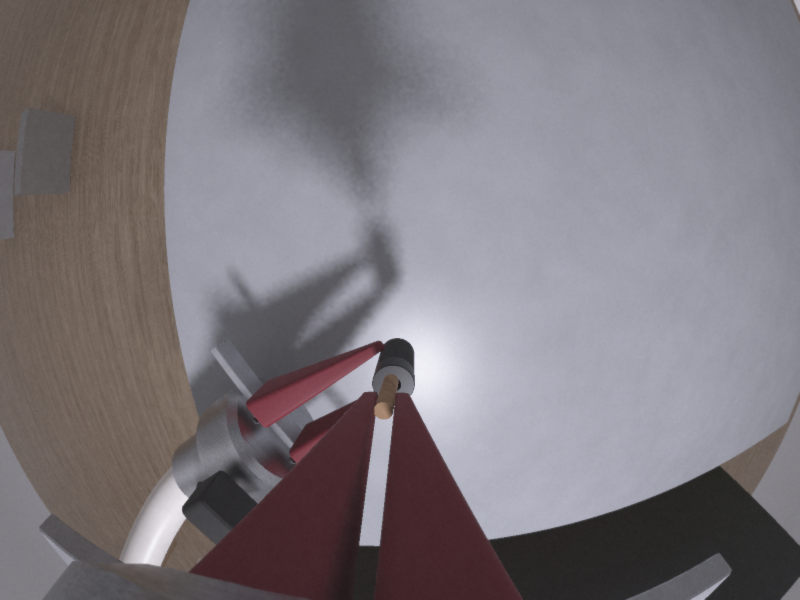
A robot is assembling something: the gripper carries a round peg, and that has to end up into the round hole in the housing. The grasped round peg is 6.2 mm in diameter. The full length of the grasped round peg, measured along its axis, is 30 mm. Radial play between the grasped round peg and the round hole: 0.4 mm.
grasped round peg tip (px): (390, 381)
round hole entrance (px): (393, 384)
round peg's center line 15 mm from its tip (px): (387, 394)
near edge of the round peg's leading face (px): (392, 374)
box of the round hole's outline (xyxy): [385, 377, 401, 391]
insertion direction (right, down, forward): [0.03, -0.16, 0.99]
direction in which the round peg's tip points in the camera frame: [0.05, -0.07, 1.00]
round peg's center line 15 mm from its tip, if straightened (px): (388, 398)
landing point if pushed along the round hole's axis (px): (392, 370)

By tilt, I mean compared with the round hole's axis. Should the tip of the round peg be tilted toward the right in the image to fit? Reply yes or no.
no

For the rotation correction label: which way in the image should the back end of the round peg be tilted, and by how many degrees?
Right, 2°

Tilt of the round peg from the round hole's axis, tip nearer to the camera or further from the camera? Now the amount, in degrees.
5° further

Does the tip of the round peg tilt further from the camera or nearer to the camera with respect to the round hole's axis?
further

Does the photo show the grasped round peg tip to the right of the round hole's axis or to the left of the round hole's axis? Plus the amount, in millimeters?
1 mm left

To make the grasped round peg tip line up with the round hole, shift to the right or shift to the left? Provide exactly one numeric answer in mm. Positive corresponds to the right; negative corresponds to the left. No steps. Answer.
1

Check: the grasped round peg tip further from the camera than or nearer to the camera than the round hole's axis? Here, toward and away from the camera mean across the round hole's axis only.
nearer

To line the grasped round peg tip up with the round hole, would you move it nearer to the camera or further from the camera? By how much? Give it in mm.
7 mm further
